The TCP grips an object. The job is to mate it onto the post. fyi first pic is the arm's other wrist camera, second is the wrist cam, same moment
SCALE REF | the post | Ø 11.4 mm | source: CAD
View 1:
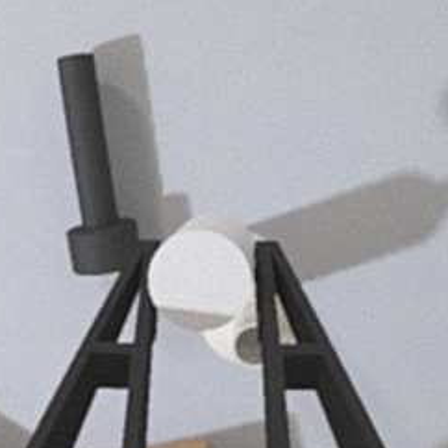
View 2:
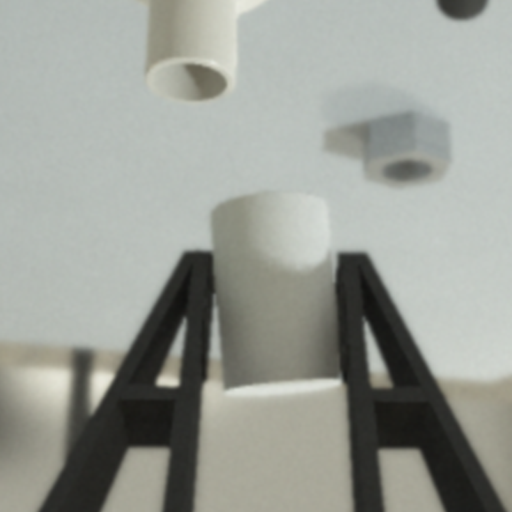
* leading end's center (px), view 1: [213, 254]
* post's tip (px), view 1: [254, 345]
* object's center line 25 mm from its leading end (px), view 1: [200, 279]
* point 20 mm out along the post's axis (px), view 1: [261, 382]
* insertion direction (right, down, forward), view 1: [-0.01, -0.24, 0.97]
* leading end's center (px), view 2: [267, 209]
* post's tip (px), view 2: [189, 82]
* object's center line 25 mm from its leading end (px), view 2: [283, 377]
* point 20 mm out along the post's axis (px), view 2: [183, 233]
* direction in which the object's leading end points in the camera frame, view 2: [-0.09, -0.97, 0.23]
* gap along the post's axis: 7.7 mm
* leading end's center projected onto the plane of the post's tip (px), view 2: [268, 161]
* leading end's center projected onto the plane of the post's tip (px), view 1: [213, 246]

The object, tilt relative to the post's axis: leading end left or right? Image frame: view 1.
right

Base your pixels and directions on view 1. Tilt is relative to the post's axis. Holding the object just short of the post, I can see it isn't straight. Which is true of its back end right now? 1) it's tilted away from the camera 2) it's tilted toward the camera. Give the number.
2

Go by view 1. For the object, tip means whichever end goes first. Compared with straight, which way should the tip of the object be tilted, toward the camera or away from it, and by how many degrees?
Toward the camera, 4°

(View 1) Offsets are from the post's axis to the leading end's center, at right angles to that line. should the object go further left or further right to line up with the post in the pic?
further right

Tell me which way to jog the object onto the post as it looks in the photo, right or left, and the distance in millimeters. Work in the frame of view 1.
Right, 6.4 millimeters

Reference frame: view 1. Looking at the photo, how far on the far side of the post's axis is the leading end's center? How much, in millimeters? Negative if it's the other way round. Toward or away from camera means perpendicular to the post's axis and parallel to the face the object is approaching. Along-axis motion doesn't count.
-24.2

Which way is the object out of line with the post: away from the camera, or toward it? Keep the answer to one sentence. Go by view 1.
It is out of line toward the camera.

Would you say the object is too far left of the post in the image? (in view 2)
No
